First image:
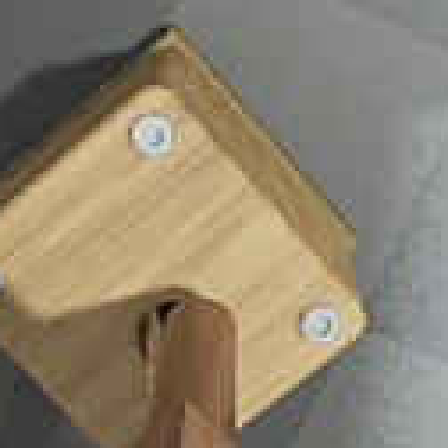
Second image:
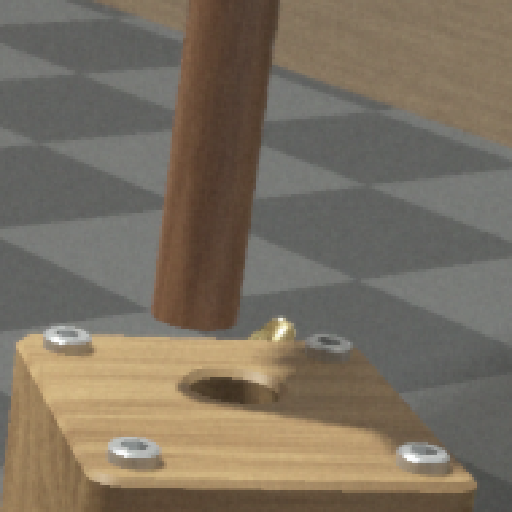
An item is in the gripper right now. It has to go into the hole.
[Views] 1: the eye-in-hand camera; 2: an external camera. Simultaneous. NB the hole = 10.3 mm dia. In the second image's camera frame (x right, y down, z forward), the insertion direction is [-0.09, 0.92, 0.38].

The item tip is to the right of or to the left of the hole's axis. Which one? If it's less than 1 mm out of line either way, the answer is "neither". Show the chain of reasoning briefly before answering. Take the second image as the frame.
Tip at (194, 316), hole at (235, 385)
Gap along the axis ≈ 8.2 mm
Pushed straight in, it lands at (185, 385)
Its miss has a component of 49.7 px left
Scale that way ≈ 8.8 px/mm
Offset = 49.7 / 8.8 = 5.6 mm
Answer: left
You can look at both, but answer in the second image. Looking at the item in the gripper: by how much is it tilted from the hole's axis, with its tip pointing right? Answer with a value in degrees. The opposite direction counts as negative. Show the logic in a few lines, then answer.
Tip at (194, 316)
30 mm back along its center line: (227, 53)
If it were straight, that would be at (226, 53)
The difference has a component of 0.9 px right
At about 9.27 px/mm, that's 0.9 / 9.27 = 0.1 mm
Its back end leans asin(0.1 / 30) = 0° that way
Answer: 0
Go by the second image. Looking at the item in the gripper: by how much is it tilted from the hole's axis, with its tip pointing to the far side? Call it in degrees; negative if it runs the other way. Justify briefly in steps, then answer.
If it were straight, the item would be seen about 72° from end-on
It's seen about 72° from end-on
Its back end leans 72 - 72 = 0°
Answer: 0
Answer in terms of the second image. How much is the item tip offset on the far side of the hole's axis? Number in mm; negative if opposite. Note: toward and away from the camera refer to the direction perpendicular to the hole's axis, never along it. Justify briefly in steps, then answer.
The second image: tip at (194, 316), hole at (235, 385)
The first image: tip at (200, 331), hole at (171, 338)
Let g be the gap along the axis, d the offset away from the second image's camera, and s the offset to the right in the second image
s ≈ -5.6 mm
In the second image it looks 7.1 mm out along the axis: 0.95 g + 0.33 d = 7.1
In the first image it looks -1.5 mm out along the axis: 0.37 g + 0.79 d + 0.49 s = -1.5
Solving: g = 8.3 mm, d = -2.3 mm
Answer: -2.3
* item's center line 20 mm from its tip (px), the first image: (194, 392)
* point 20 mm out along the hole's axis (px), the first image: (163, 396)
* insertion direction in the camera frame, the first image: [0.04, -0.20, 0.98]
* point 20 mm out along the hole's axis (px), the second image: (257, 216)
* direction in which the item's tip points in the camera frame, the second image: [-0.10, 0.92, 0.38]
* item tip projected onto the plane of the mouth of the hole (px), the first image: (202, 310)
